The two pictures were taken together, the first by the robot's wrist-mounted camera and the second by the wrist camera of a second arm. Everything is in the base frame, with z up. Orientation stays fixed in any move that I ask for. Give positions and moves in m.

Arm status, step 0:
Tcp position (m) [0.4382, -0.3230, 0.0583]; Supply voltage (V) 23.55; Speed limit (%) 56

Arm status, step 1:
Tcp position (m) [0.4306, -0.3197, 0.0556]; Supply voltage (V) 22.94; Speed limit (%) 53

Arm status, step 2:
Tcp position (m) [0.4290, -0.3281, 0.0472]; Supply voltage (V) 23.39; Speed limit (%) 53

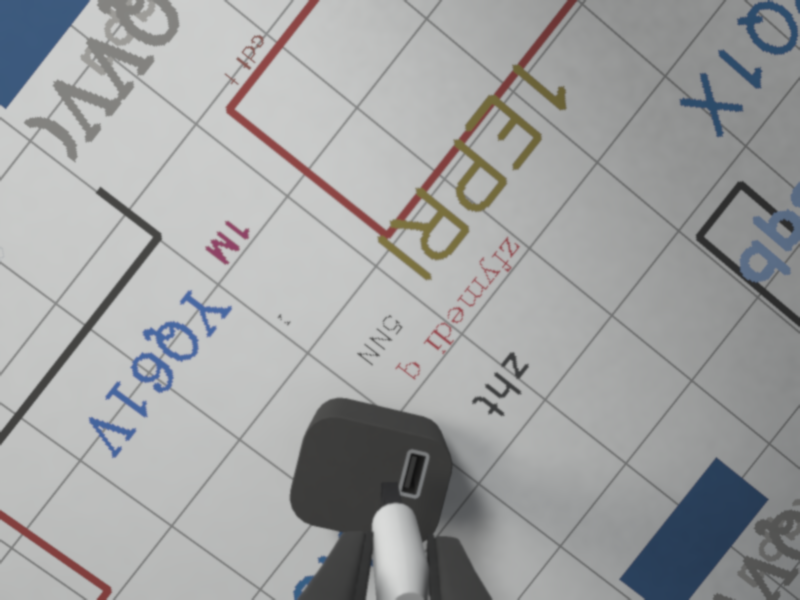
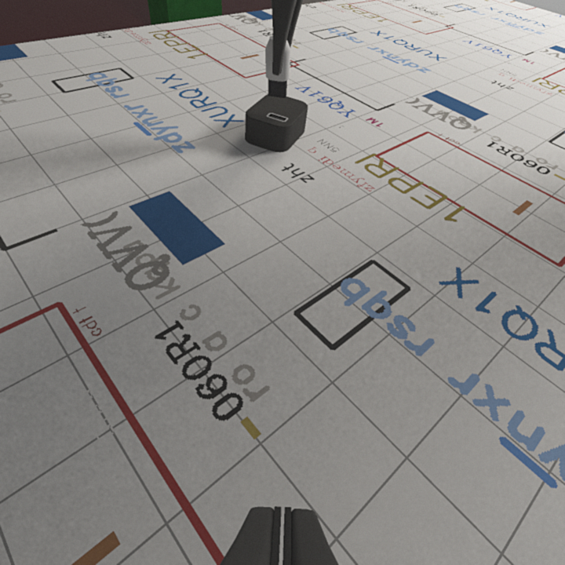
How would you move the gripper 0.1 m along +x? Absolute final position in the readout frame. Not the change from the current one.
[0.5290, -0.3281, 0.0472]

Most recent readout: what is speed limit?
53%
